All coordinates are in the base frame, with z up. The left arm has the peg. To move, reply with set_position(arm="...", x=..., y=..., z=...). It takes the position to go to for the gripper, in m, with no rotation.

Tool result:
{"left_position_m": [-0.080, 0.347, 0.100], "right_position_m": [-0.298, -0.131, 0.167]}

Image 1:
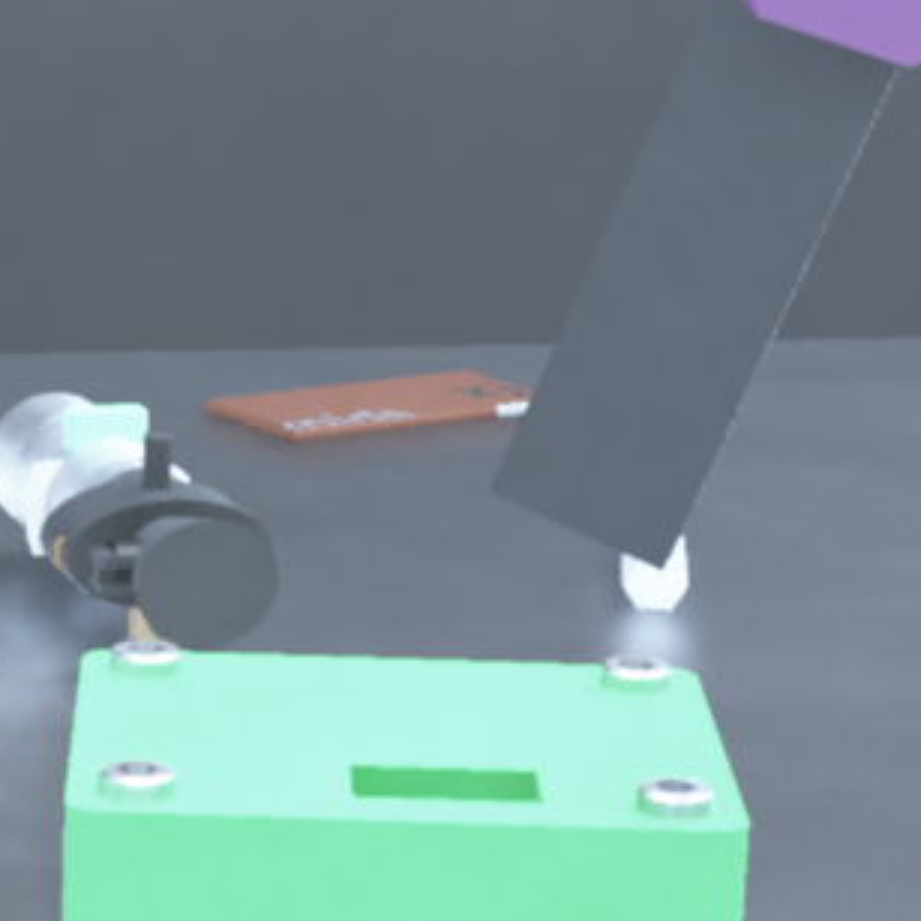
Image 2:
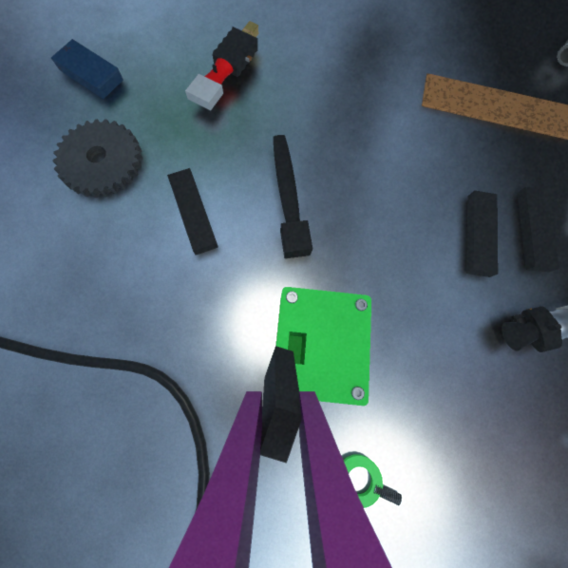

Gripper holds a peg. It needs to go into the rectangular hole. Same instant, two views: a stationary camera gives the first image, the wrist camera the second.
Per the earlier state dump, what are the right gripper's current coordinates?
[-0.298, -0.131, 0.167]
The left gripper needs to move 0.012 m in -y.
set_position(arm="left", x=-0.080, y=0.335, z=0.100)
